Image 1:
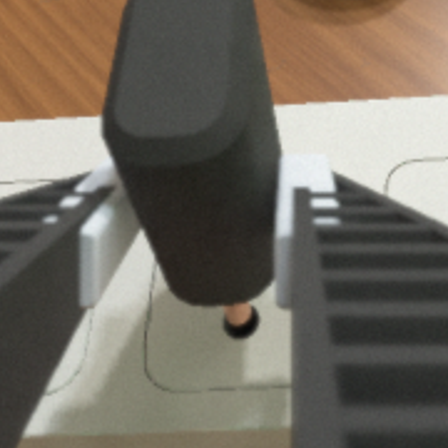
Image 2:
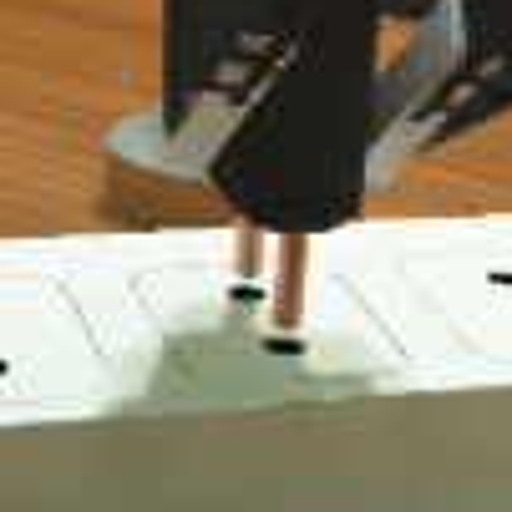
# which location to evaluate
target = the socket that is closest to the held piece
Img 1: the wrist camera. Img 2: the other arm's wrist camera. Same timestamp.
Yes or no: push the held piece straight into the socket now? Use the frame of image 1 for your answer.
Yes. It's lined up and straight, so push it straight in.
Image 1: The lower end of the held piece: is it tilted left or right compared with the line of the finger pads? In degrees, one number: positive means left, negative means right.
-6.0
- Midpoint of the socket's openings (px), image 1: (243, 268)
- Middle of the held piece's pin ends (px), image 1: (241, 260)
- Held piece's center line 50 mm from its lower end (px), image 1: (189, 83)
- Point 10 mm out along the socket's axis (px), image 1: (235, 241)
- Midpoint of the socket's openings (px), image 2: (265, 318)
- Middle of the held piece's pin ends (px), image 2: (266, 299)
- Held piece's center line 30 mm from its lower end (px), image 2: (282, 103)
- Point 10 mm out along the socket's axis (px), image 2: (270, 255)
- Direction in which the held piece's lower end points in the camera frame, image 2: [-0.10, 0.90, 0.43]
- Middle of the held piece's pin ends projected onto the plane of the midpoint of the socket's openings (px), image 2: (265, 318)
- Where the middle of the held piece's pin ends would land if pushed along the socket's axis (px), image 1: (243, 268)
